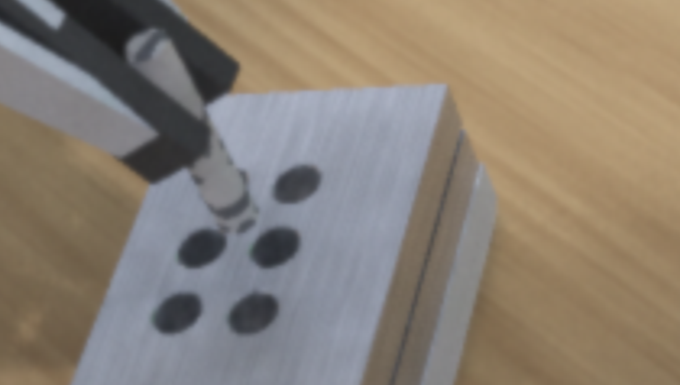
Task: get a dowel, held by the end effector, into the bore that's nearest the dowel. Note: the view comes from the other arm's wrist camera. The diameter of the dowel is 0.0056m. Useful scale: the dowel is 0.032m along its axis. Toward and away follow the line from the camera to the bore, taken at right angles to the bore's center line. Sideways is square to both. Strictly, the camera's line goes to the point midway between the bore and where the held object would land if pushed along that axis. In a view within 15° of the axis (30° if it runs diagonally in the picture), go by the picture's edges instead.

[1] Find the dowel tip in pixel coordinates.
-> (241, 222)

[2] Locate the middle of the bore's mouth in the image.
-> (274, 246)

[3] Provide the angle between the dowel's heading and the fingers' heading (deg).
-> 28.5

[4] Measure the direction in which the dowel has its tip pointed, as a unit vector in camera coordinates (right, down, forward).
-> [0.35, 0.64, 0.68]

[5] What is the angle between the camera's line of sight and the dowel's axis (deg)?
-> 49.6

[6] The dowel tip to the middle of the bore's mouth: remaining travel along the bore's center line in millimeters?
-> 7.6 mm

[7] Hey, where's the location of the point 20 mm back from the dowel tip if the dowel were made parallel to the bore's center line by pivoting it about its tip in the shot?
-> (183, 118)

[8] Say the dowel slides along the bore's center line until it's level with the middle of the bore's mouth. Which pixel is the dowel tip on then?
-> (261, 259)

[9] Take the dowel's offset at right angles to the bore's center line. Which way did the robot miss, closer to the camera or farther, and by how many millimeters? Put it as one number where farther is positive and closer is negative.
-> -1.0 mm

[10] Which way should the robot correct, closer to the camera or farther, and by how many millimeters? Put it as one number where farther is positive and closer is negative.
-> +1.0 mm

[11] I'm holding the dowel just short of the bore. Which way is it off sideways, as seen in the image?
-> Left.

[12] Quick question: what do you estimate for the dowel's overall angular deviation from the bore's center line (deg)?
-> 2.7
